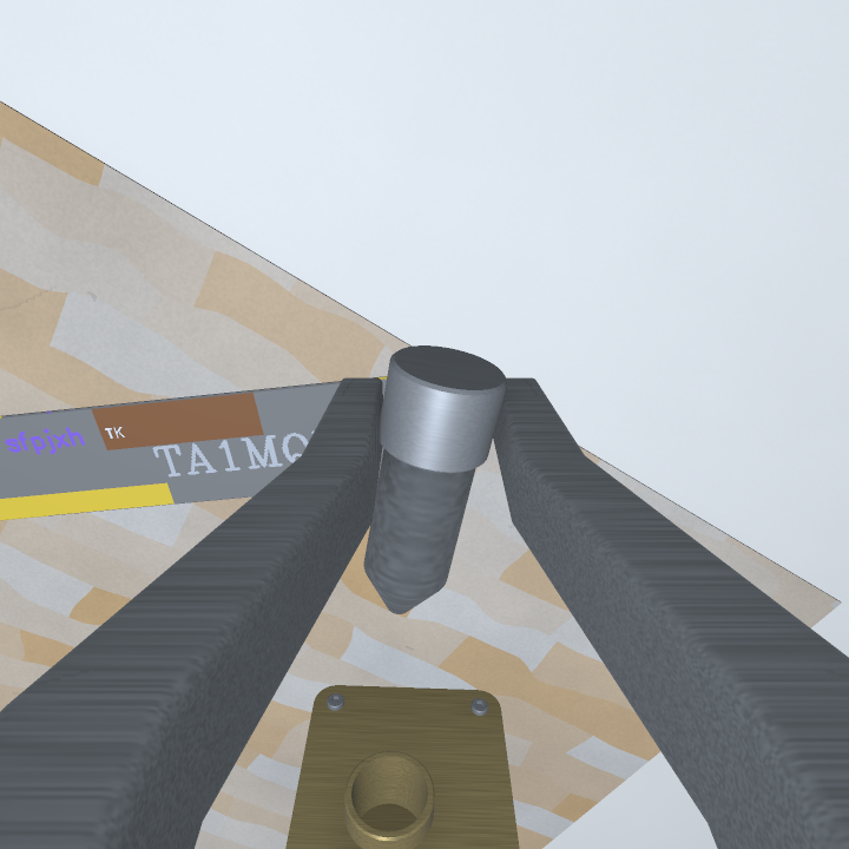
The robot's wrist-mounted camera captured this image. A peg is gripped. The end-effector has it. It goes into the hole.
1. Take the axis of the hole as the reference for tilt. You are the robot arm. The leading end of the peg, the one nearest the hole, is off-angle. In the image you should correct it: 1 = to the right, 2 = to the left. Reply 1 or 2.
1
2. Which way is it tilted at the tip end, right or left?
left
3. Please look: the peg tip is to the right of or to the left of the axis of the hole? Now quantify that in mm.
0 mm
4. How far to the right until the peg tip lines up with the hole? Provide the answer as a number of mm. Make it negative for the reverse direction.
0
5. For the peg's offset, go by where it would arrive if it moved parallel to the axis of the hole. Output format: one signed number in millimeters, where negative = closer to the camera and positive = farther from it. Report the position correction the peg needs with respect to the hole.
-2
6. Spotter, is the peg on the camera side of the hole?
No
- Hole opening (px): (389, 791)
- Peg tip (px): (397, 606)
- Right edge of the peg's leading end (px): (408, 607)
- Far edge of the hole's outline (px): (391, 756)
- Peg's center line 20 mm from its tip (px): (417, 513)
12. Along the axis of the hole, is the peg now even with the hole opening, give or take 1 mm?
No
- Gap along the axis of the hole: 48 mm
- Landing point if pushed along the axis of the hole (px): (391, 780)
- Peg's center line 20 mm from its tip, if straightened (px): (401, 512)
